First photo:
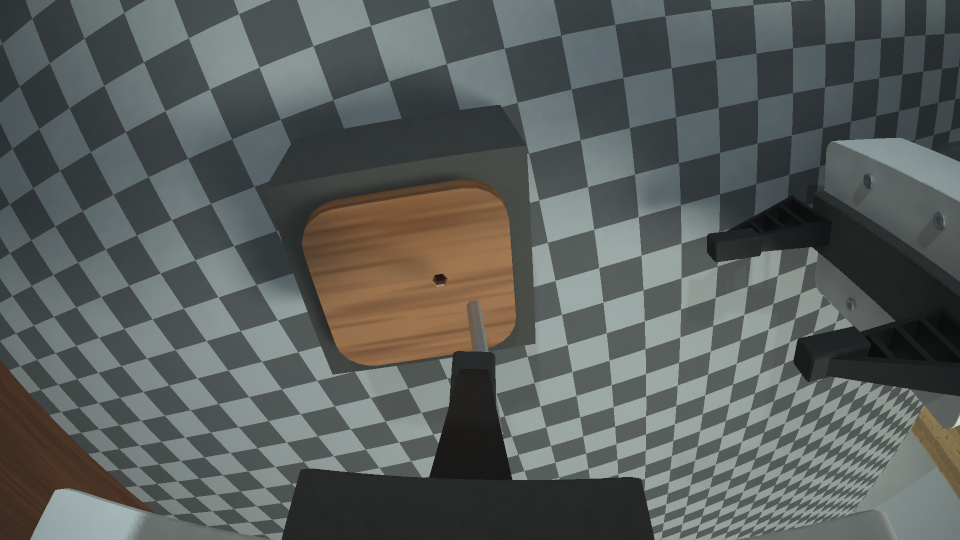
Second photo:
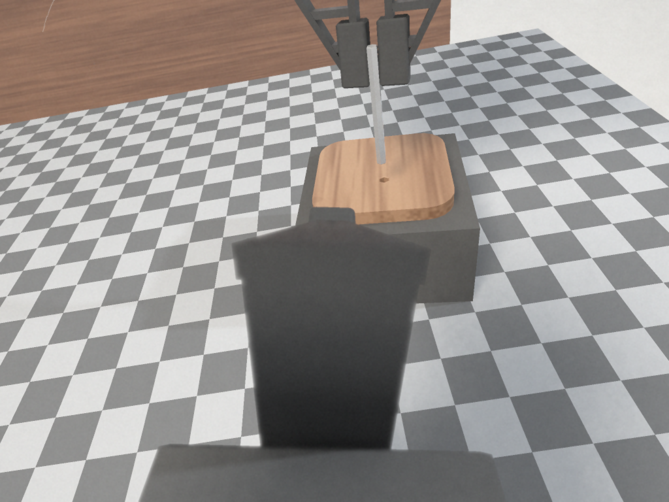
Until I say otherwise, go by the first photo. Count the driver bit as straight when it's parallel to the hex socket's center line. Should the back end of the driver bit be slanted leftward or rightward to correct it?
It should be slanted rightward.
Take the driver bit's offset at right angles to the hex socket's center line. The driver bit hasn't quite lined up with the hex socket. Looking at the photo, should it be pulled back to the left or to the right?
It should be pulled back to the left.
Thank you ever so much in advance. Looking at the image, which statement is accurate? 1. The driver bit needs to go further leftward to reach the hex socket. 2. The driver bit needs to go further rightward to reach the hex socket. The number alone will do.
1
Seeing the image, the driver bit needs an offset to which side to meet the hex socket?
The left
